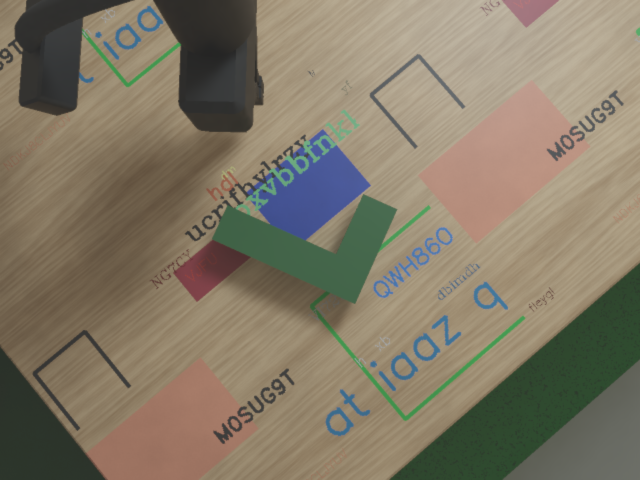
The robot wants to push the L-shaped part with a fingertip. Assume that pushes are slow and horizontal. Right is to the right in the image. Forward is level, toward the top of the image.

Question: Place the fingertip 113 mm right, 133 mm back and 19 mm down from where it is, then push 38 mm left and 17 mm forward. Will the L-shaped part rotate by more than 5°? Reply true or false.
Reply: false
